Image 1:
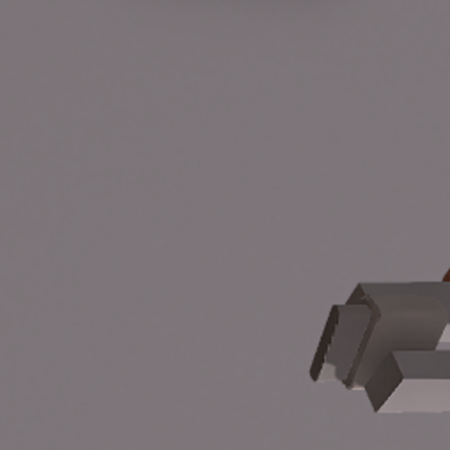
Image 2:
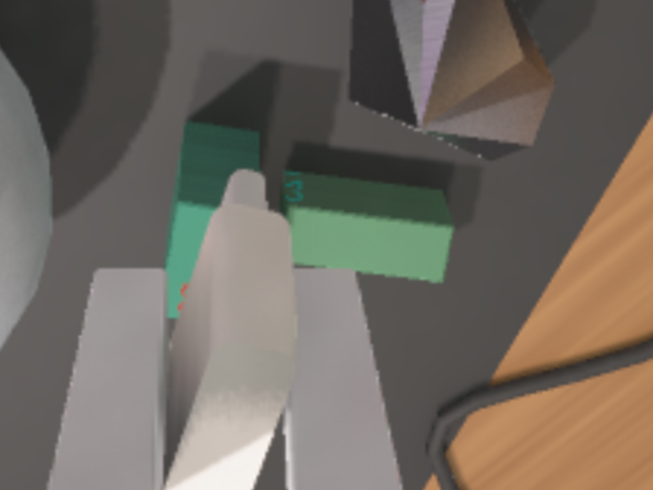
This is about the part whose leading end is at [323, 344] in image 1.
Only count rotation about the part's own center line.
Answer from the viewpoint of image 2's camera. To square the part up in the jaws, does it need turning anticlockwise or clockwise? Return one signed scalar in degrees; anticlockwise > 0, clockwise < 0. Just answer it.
15
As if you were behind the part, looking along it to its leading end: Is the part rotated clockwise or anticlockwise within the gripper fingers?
clockwise
